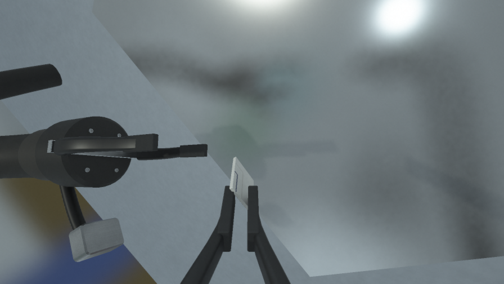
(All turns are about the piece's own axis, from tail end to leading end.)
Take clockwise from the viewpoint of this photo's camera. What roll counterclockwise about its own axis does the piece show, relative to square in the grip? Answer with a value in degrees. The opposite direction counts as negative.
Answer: +31

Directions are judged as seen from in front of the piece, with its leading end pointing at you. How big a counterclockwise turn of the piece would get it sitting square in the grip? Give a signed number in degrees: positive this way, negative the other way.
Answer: +31

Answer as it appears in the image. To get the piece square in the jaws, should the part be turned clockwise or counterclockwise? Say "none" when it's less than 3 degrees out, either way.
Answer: clockwise
